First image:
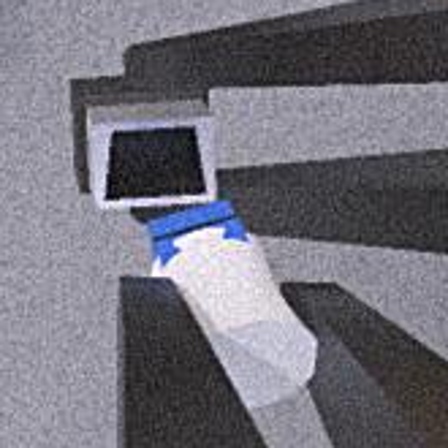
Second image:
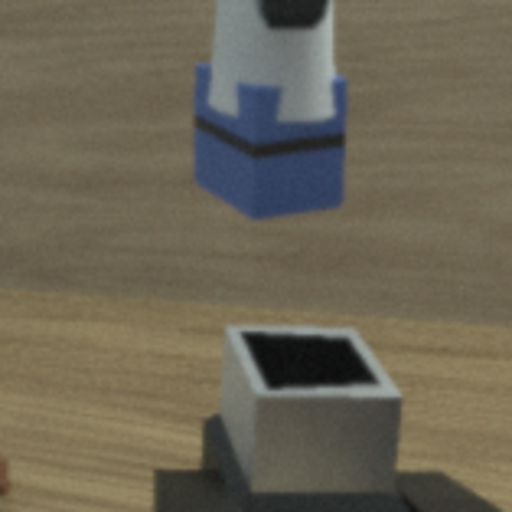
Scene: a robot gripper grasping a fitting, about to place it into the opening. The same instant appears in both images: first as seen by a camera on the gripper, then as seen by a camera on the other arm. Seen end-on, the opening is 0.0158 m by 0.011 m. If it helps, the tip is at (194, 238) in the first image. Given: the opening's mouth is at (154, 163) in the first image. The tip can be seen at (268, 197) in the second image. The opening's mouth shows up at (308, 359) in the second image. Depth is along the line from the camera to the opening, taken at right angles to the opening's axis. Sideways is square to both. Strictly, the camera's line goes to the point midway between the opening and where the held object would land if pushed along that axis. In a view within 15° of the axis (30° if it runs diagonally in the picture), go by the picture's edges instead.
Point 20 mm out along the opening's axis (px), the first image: (177, 210)
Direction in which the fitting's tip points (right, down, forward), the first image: [0.00, -0.29, 0.96]
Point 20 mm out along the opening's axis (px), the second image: (322, 159)
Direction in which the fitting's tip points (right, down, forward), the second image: [0.03, 0.96, 0.26]
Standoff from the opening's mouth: 17 mm
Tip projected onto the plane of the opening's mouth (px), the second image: (257, 369)
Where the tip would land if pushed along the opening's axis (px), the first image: (173, 196)
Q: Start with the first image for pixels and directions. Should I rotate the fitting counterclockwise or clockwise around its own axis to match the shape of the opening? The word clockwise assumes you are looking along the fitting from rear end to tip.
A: Clockwise
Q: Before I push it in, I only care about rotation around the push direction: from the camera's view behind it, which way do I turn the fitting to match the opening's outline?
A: Clockwise
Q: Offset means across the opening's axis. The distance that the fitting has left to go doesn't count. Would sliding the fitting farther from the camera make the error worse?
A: Yes
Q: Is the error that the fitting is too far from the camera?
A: Yes
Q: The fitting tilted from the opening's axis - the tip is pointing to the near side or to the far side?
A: Near side
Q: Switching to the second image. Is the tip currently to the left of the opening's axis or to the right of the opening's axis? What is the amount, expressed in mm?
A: 5 mm left
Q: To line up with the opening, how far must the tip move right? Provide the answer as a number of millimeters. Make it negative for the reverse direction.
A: 5
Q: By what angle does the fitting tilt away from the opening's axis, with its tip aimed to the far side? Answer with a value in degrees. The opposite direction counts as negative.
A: 1
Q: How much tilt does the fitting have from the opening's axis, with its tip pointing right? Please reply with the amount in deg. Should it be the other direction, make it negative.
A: 2
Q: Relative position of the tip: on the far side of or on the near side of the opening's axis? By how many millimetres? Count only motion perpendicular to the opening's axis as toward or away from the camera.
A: 4 mm to the near side
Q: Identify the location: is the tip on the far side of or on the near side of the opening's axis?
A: Near side
